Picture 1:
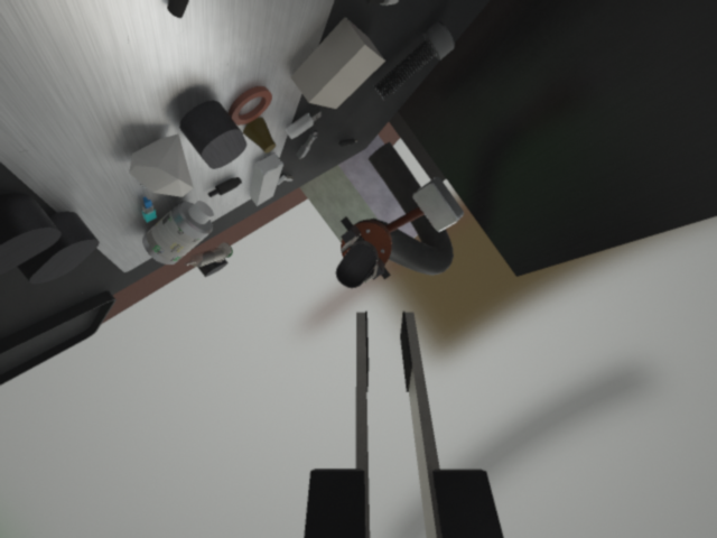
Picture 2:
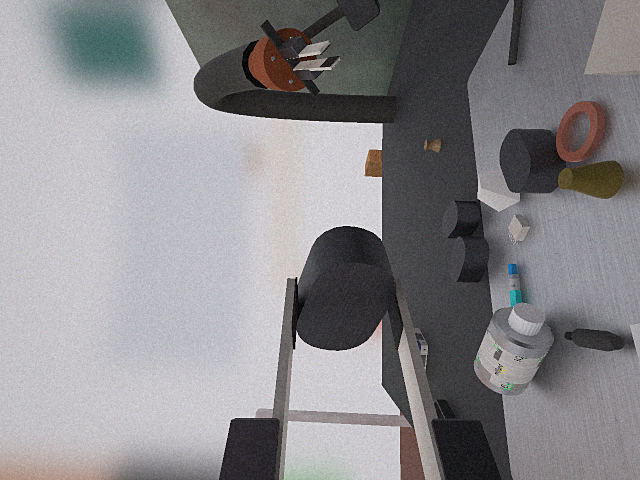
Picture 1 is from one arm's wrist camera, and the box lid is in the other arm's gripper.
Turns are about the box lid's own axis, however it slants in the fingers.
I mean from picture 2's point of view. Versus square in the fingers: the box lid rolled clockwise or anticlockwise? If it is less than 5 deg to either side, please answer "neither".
Clockwise
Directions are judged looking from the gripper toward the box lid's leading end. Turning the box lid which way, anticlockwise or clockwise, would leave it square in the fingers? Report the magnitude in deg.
Anticlockwise, 17 deg
